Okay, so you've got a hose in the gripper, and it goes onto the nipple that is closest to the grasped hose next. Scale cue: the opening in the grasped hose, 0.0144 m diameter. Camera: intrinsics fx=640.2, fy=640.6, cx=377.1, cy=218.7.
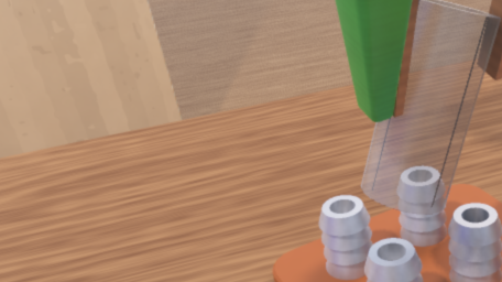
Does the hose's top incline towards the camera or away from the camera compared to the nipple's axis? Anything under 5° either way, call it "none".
away
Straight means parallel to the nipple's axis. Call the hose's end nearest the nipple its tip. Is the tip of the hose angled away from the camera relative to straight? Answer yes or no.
no
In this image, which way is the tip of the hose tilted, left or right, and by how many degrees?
Left, 19 degrees
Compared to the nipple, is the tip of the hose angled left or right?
Left.
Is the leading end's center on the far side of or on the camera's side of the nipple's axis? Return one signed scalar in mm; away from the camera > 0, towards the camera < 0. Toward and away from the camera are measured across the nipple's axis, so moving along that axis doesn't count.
+2.3
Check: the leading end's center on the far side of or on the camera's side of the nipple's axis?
far side
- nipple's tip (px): [391, 251]
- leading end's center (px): [402, 196]
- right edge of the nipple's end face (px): [414, 249]
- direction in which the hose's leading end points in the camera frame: [-0.23, 0.90, 0.38]
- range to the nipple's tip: 15.2 cm
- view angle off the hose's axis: 70°
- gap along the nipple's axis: 13.7 mm
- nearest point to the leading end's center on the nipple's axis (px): [386, 203]
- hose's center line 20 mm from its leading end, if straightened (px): [396, 115]
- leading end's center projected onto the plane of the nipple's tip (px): [406, 244]
